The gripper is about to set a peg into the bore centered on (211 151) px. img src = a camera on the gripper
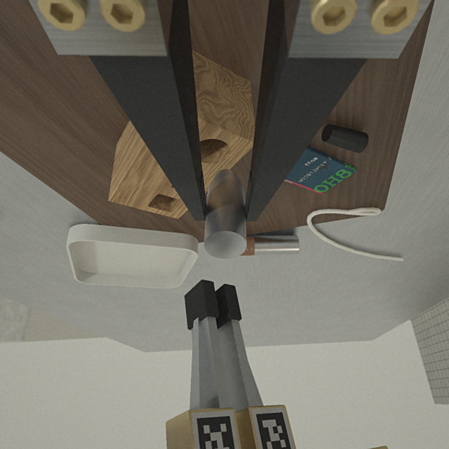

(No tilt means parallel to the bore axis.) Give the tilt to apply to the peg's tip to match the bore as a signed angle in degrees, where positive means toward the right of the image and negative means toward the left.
-2°
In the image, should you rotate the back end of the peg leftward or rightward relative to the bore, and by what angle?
Rightward, 2°
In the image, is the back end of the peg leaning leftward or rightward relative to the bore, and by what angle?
Leftward, 2°
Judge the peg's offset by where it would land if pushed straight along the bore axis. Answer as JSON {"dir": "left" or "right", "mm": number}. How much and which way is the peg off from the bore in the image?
{"dir": "right", "mm": 6.8}
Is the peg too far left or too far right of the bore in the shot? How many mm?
Right, 6.8 mm
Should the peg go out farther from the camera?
No
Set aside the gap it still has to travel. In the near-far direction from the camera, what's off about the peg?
It's too far from the camera.
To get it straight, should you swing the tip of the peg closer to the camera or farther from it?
closer
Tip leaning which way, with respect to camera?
Away from the camera.
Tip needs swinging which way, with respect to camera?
Toward the camera.
